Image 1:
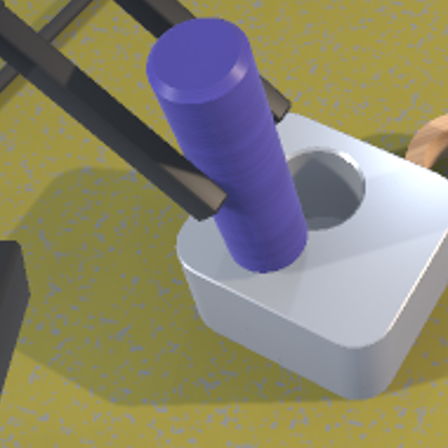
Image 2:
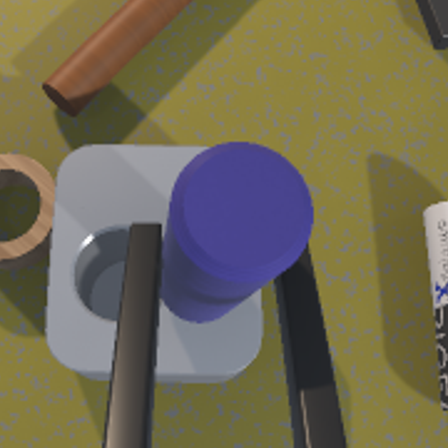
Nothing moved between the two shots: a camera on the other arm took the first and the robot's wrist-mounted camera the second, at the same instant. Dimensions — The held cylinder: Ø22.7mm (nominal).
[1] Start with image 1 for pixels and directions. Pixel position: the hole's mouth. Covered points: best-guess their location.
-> (316, 187)

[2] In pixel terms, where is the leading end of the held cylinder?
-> (268, 239)

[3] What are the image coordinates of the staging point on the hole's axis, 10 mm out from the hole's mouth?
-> (313, 168)

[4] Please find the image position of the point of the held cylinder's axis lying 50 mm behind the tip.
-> (228, 138)

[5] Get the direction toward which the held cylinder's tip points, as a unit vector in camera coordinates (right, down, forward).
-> [0.17, 0.44, 0.88]

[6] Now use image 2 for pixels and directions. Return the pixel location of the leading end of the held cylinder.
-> (198, 282)

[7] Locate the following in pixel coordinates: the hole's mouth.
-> (120, 273)

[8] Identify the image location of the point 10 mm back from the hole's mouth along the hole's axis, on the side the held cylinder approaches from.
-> (117, 265)

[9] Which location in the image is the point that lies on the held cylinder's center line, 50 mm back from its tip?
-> (220, 246)

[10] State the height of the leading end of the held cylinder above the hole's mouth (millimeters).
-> 2 mm

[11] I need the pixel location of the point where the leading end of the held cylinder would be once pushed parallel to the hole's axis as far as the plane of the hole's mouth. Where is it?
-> (198, 284)

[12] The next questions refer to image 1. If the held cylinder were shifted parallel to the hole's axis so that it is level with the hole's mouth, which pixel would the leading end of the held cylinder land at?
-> (269, 243)

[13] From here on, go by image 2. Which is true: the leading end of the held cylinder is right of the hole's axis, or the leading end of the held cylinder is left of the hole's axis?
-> Right

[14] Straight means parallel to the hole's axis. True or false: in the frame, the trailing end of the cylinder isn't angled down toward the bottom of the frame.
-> False

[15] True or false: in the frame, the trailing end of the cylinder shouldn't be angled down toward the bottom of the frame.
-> True

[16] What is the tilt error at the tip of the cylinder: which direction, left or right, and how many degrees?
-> Left, 3°

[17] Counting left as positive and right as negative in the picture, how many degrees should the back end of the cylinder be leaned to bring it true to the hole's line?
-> 3°

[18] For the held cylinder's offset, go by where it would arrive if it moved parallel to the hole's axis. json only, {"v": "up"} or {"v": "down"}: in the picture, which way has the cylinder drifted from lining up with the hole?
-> {"v": "down"}

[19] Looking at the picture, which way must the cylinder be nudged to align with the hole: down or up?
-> Up
